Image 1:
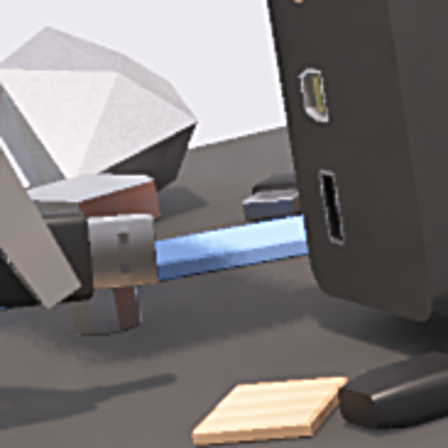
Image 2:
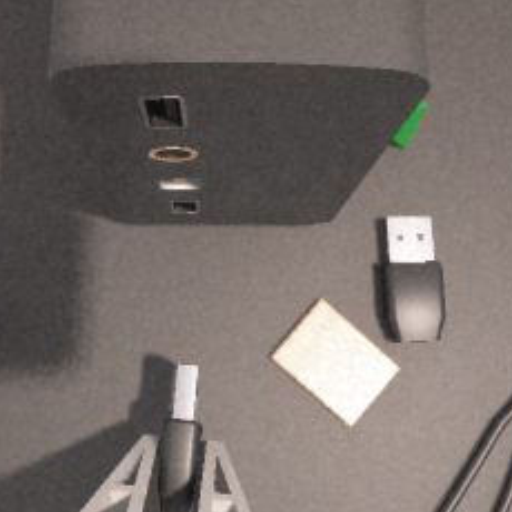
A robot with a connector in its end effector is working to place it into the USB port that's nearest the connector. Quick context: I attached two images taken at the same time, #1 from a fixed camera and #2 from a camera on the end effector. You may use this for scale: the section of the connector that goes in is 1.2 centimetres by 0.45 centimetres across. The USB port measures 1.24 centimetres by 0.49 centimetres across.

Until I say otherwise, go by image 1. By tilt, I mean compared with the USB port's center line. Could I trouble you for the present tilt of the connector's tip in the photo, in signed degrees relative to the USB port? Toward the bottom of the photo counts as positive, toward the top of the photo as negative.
+7°
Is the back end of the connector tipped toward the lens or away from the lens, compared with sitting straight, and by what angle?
Away from the lens, 4°
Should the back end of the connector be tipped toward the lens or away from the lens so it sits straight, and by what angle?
Toward the lens, 4°
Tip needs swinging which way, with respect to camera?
Away from the camera.
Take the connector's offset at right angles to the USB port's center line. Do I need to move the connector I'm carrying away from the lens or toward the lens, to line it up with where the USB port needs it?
I need to move it away from the lens.
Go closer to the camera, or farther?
Farther.
